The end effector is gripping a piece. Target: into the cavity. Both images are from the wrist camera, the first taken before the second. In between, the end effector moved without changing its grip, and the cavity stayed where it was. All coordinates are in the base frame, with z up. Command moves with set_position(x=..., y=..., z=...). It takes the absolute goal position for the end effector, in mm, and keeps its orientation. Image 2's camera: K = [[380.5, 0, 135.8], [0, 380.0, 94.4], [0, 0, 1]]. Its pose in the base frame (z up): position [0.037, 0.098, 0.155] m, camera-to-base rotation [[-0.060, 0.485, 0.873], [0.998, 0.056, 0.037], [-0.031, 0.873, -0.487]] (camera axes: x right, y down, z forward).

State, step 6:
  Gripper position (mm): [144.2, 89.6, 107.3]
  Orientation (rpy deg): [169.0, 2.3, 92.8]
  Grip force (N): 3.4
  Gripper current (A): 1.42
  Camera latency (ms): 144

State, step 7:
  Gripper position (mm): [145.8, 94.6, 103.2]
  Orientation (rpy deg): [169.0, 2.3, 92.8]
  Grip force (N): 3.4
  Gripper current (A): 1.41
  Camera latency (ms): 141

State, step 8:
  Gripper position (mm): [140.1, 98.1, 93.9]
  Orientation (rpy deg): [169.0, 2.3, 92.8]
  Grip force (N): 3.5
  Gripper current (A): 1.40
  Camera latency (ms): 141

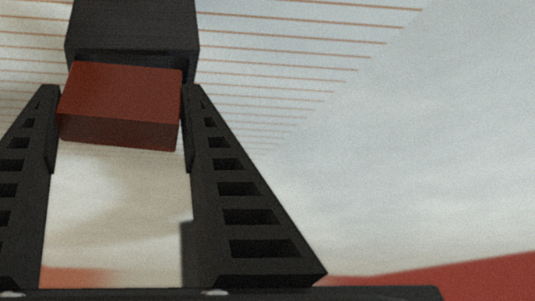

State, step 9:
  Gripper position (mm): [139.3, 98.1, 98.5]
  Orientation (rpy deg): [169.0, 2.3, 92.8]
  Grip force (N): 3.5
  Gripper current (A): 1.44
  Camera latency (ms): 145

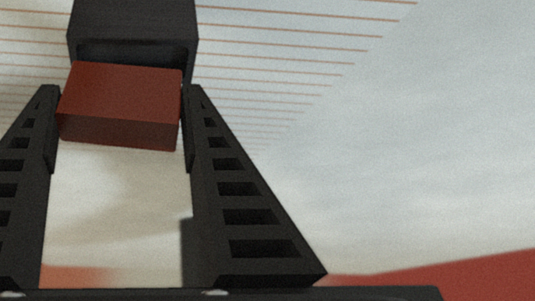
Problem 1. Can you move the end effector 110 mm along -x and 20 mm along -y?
set_position(x=29.3, y=78.1, z=98.5)
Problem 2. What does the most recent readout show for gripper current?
1.44 A
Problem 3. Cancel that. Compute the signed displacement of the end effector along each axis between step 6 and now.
[-4.9, 8.5, -8.8]
